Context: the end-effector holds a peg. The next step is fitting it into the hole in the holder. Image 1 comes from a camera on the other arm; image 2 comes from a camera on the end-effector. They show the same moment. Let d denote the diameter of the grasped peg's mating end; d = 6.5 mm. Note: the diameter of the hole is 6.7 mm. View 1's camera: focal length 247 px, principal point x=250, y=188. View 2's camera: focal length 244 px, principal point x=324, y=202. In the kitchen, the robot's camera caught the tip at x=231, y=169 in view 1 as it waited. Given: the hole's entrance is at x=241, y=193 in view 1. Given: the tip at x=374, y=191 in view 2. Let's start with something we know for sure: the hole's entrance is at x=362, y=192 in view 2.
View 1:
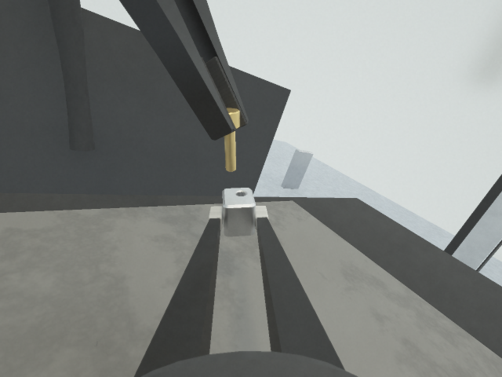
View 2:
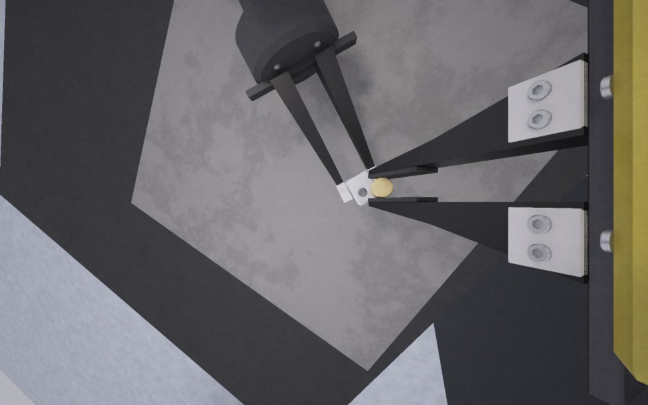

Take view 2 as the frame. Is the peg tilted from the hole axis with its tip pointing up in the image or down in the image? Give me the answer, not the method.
Down
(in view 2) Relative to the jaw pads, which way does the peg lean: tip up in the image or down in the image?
Down
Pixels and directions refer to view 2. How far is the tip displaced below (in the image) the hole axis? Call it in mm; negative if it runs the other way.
-0.2
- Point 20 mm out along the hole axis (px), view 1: x=241, y=164
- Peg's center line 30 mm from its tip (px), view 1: x=229, y=121
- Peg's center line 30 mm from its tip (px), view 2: x=381, y=188
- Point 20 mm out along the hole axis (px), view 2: x=365, y=192
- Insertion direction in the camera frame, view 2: [0.07, -0.03, 1.00]
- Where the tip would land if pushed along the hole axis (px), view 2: x=371, y=192
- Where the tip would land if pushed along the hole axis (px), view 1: x=231, y=191
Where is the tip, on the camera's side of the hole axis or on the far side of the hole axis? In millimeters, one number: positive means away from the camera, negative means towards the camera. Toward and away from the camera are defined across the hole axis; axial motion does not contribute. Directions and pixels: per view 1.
+3.0
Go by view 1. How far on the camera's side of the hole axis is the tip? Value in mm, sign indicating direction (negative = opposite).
-3.0
